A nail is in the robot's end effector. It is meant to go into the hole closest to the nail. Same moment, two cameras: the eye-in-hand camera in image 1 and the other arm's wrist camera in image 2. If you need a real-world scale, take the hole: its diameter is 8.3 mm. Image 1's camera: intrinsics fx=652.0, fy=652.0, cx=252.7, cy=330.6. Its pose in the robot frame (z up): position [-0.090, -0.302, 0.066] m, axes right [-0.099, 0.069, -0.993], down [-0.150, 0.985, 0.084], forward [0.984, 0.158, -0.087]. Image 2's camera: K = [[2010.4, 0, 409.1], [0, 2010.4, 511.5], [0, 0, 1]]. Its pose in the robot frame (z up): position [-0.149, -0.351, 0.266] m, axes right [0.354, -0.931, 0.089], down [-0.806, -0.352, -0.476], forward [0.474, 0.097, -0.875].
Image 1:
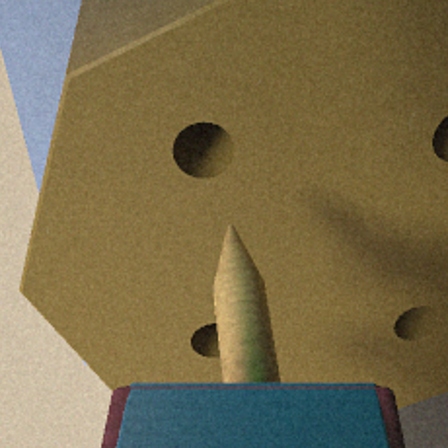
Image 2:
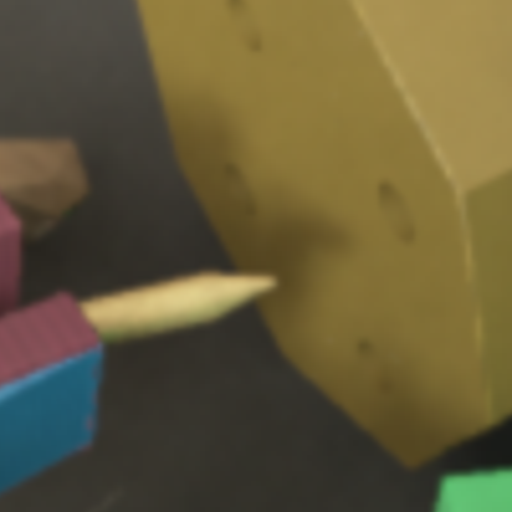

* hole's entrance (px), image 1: (203, 151)
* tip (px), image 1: (230, 227)
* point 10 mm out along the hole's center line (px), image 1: (209, 191)
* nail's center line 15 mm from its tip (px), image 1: (246, 339)
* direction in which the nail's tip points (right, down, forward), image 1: [-0.12, -0.85, 0.51]
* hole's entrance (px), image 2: (396, 212)
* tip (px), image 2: (274, 281)
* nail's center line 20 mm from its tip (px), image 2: (116, 318)
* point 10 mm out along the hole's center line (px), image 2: (329, 245)
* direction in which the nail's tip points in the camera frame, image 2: [0.94, -0.25, 0.23]
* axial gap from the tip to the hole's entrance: 18 mm
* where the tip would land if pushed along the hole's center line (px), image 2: (394, 221)
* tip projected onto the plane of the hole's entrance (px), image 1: (217, 150)
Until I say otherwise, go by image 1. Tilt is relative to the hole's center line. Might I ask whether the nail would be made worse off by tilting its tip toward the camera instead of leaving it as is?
Yes
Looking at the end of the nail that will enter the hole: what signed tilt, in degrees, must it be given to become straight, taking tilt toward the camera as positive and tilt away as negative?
-14.7°
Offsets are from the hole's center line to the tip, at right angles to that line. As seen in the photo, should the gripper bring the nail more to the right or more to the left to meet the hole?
It should bring it more to the left.
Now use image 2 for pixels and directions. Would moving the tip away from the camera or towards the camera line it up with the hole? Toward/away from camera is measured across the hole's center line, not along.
towards
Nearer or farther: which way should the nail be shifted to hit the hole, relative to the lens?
Nearer
